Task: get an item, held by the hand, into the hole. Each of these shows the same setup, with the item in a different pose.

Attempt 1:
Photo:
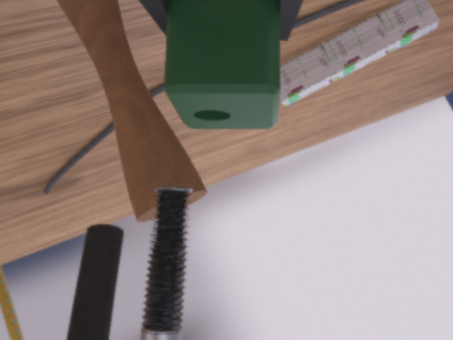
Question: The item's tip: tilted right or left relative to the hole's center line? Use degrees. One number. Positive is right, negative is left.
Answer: 2

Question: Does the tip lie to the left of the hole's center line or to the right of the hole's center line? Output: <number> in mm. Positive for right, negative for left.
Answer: -11.3

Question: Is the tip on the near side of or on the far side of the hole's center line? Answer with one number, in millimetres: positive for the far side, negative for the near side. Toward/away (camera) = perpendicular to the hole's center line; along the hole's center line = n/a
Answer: -9.5
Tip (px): (173, 187)
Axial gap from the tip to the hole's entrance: 26.1 mm

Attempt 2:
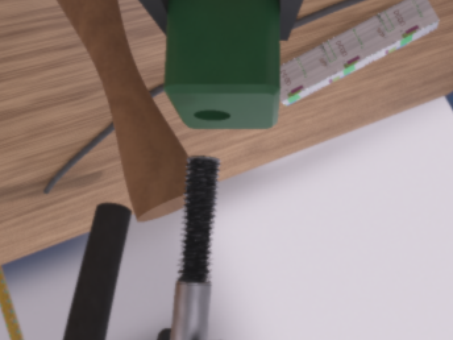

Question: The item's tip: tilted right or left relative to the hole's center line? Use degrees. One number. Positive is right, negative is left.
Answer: 3

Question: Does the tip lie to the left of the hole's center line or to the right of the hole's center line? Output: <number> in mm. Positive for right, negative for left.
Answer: -2.3

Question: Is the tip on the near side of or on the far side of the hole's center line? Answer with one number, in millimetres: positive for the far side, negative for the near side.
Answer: 5.0
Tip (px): (203, 158)
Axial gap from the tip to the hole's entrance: 13.8 mm

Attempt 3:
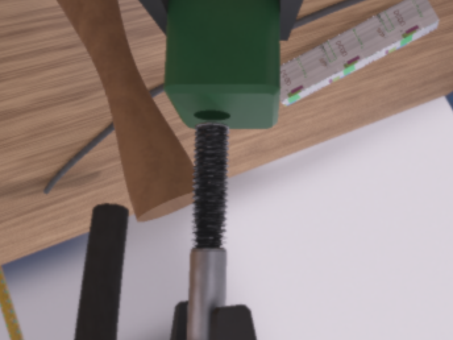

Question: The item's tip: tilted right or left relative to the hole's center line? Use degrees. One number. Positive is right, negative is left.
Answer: 0

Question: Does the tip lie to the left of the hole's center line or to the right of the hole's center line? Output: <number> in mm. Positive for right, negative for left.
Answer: 0.1

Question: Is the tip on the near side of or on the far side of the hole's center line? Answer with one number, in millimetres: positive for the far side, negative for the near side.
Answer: 0.1
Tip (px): (212, 126)
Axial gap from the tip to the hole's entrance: 3.7 mm

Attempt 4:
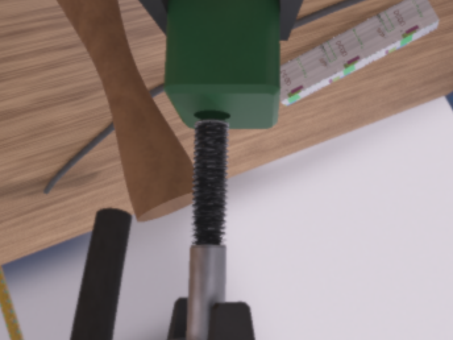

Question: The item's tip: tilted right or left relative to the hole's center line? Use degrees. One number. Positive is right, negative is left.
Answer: 0

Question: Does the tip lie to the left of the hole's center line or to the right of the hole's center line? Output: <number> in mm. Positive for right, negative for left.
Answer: 0.0

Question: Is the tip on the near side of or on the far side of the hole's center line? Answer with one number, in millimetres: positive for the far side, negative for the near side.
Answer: 0.0
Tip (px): (211, 123)
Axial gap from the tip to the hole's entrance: 2.7 mm

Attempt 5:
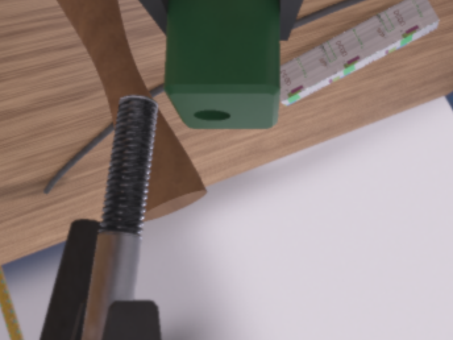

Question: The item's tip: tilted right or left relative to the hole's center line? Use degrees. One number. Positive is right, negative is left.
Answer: 3

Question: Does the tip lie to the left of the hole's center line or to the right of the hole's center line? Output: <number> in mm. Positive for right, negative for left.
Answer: -23.1

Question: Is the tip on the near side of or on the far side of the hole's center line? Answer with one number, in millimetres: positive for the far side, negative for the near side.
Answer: -13.3
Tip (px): (139, 102)
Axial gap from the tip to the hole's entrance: 1.1 mm

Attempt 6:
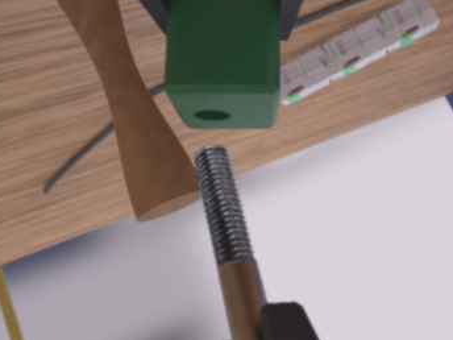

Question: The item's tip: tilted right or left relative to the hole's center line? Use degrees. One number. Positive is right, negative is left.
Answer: -12

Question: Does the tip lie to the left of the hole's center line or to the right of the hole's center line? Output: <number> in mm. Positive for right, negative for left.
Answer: 0.0

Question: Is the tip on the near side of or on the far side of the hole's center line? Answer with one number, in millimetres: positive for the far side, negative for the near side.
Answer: 0.0
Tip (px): (211, 154)
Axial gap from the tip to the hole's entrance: 13.5 mm

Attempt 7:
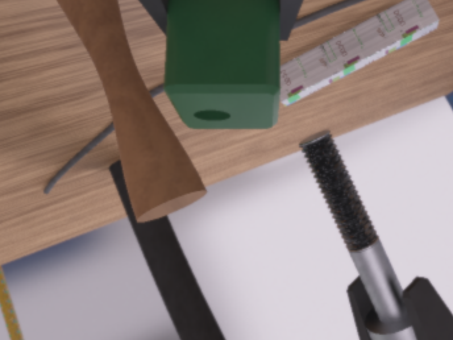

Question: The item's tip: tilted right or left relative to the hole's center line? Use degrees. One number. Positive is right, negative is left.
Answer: -25

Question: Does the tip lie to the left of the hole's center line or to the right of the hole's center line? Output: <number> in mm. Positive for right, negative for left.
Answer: 34.1

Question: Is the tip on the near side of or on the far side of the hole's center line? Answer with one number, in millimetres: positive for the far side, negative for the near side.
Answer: -0.5
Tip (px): (313, 136)
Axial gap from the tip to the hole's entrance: 7.4 mm
